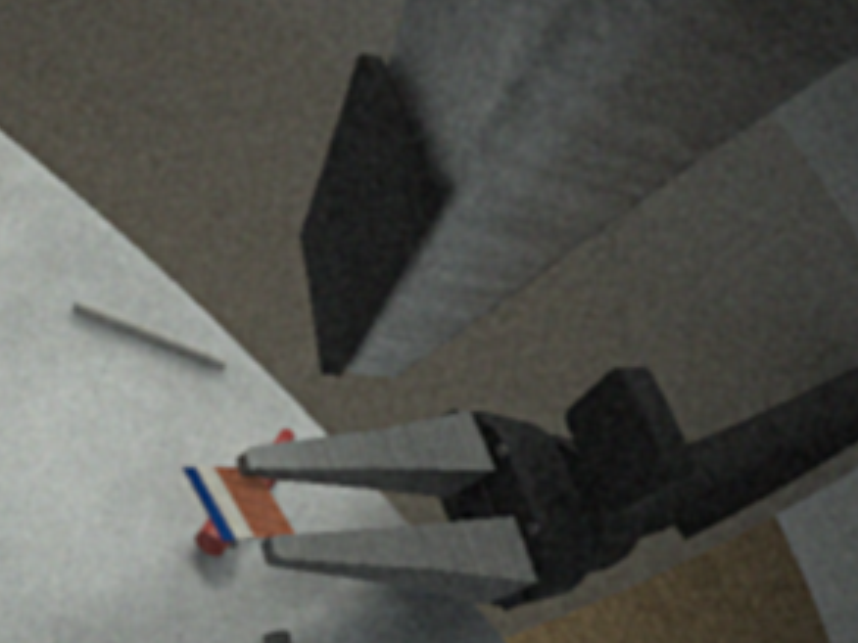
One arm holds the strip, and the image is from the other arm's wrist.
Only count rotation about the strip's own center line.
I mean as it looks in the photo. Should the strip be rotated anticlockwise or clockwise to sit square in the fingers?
clockwise
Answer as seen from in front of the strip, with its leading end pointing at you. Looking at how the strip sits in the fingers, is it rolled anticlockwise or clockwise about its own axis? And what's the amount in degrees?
anticlockwise, 15°
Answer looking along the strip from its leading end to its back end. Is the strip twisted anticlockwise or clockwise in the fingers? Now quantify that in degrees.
anticlockwise, 15°
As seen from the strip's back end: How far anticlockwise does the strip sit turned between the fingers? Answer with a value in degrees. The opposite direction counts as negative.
-15
